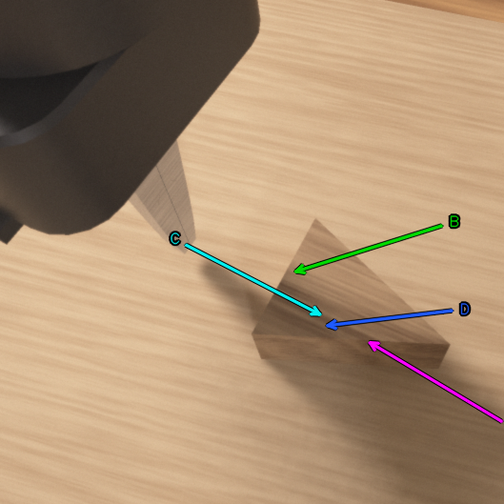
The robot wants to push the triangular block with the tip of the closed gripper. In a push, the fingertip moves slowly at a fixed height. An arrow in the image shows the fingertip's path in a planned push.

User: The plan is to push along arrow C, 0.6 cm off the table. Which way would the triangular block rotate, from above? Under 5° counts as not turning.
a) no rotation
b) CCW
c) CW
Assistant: a
